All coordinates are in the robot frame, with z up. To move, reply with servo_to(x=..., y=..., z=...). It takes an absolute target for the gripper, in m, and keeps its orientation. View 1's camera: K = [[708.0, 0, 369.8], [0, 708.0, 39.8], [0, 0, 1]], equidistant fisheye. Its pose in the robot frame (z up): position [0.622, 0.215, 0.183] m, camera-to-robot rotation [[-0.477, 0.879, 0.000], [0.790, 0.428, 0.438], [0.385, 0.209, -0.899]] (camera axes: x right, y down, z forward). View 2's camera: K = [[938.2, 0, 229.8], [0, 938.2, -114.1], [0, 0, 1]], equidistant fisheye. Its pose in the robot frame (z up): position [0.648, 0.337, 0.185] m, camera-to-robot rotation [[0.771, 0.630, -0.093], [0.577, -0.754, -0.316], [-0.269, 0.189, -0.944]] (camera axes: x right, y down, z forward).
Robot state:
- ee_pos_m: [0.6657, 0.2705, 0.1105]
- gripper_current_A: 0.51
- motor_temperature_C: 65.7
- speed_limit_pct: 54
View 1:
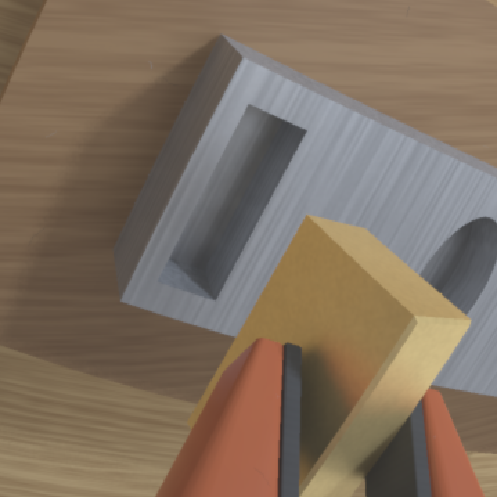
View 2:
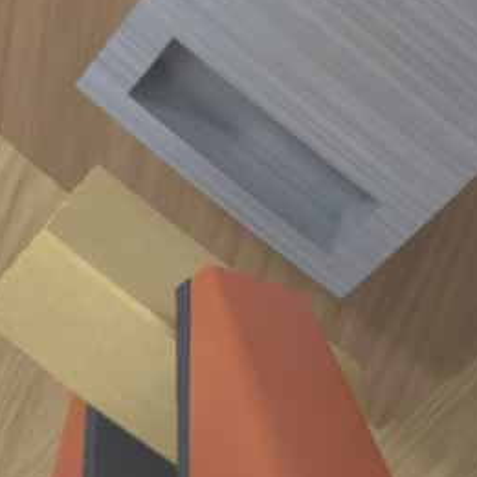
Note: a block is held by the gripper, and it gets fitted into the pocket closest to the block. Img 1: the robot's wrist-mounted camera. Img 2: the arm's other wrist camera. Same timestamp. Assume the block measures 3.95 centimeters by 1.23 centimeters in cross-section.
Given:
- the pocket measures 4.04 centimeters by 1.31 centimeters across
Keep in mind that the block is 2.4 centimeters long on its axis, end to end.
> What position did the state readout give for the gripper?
[0.6657, 0.2705, 0.1105]
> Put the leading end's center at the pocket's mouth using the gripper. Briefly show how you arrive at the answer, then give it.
Now at [0.6657, 0.2705, 0.1105]
Move by [-0.0035, 0.0002, -0.0362]
x: 0.6657 - 0.0035 = 0.6622
y: 0.2705 + 0.0002 = 0.2707
z: 0.1105 - 0.0362 = 0.0743
Answer: servo_to(x=0.6622, y=0.2707, z=0.0743)
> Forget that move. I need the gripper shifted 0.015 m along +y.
servo_to(x=0.6657, y=0.2855, z=0.1105)
